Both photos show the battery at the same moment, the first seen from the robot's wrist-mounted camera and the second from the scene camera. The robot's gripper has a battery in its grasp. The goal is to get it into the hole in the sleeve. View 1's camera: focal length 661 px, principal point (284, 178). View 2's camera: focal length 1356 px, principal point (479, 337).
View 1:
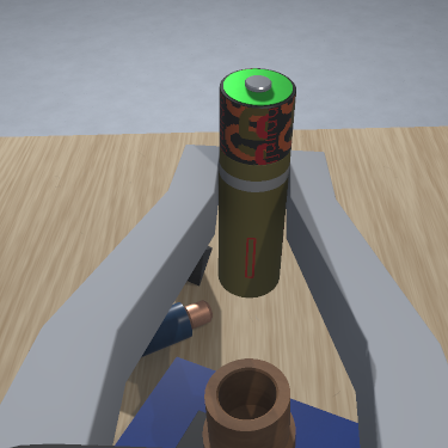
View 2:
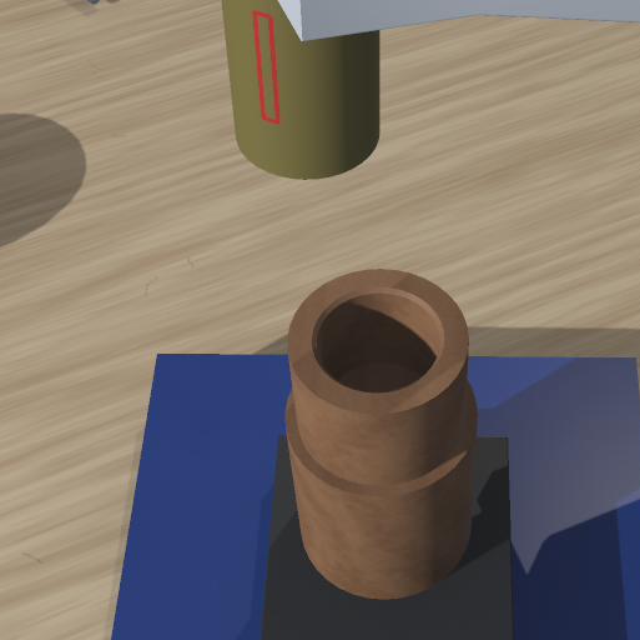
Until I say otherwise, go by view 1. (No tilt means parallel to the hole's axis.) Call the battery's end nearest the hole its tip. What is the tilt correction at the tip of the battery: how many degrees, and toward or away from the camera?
3° toward the camera
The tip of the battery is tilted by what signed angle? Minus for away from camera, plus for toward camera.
-3°
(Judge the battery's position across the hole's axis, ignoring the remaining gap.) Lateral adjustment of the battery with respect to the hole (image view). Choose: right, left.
Left
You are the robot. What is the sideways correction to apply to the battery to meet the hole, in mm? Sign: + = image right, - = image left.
-2.0 mm
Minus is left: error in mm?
2.0 mm
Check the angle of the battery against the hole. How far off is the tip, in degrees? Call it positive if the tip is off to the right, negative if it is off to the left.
-3°
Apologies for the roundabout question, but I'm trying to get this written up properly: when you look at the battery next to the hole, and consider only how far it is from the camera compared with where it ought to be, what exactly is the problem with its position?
It's too far from the camera
